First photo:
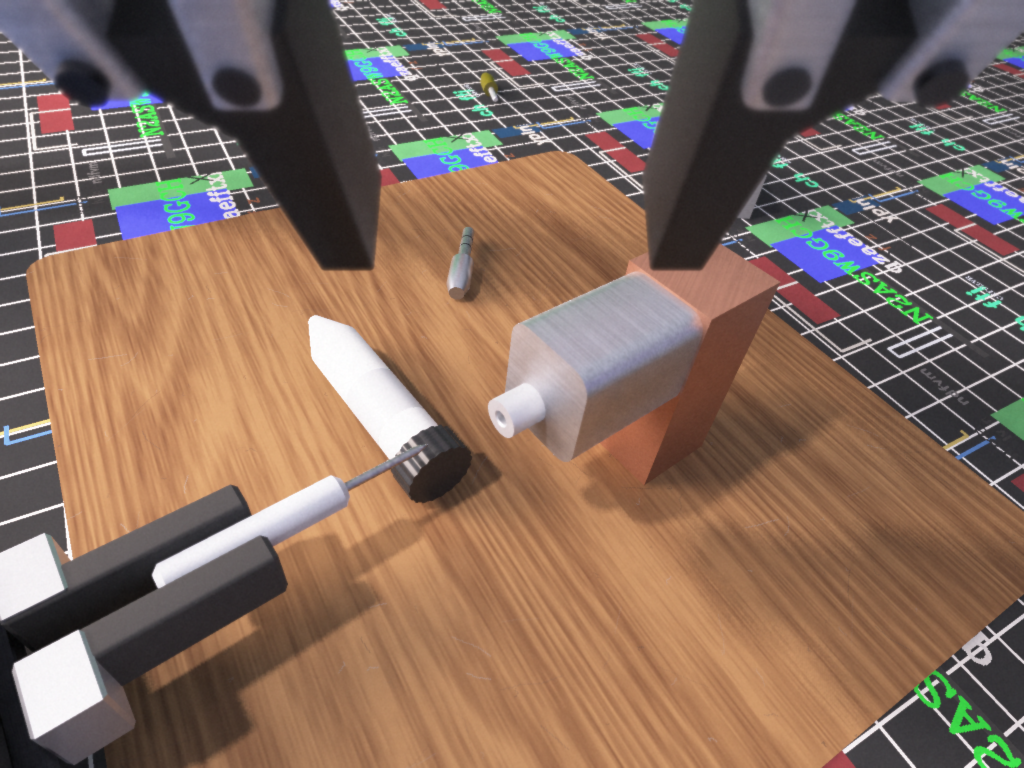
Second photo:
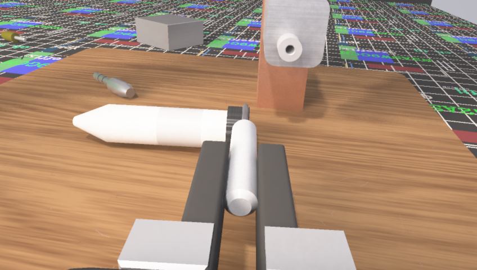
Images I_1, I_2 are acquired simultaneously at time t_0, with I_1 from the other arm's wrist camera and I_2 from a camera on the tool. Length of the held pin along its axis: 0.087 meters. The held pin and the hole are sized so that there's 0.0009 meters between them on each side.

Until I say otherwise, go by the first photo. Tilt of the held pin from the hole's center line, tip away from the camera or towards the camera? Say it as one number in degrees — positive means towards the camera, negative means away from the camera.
0
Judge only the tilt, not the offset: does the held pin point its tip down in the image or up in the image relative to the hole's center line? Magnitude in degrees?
0°
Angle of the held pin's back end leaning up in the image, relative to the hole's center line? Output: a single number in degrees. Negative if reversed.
0
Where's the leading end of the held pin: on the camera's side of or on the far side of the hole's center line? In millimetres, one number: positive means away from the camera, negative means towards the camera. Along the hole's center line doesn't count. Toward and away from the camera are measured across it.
34.4
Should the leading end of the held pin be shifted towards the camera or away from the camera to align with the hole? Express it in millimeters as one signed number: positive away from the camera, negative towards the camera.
-34.4
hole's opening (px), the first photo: [500, 418]
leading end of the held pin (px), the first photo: [427, 444]
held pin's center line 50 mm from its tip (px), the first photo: [287, 518]
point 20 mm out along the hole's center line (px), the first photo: [444, 448]
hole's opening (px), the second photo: [290, 49]
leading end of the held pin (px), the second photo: [245, 103]
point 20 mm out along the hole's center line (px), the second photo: [293, 59]
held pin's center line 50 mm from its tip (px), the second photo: [243, 149]
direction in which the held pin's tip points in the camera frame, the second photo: [0.04, -0.45, 0.89]
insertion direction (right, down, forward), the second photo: [0.04, -0.45, 0.89]
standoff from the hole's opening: 11.9 mm
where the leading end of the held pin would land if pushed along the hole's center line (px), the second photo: [246, 95]
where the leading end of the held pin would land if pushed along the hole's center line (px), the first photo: [456, 429]
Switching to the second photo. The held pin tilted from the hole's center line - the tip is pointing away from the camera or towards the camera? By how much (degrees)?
0°
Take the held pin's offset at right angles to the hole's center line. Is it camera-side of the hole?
No.
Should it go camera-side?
Yes.
